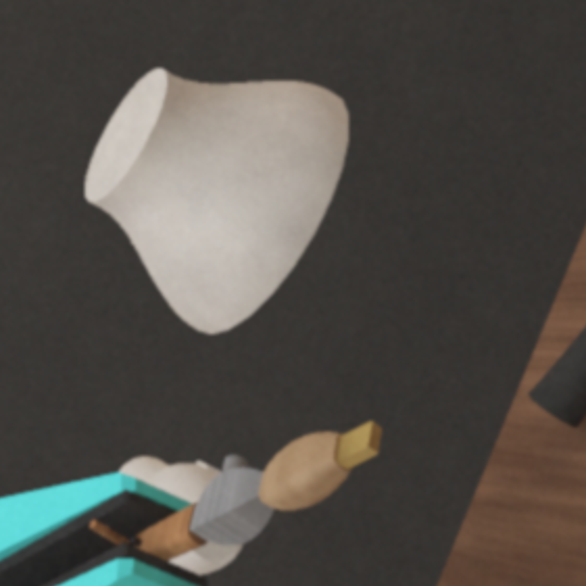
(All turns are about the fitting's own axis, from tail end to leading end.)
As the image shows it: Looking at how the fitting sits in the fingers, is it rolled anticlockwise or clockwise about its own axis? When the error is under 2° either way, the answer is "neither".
clockwise
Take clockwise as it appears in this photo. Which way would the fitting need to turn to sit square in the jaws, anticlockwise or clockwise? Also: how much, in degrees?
anticlockwise, 11°
